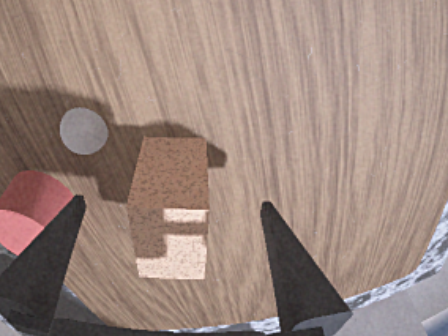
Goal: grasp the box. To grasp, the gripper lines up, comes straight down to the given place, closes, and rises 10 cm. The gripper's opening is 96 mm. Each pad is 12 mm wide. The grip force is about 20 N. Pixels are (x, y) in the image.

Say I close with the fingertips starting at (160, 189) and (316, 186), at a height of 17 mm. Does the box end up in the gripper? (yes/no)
no
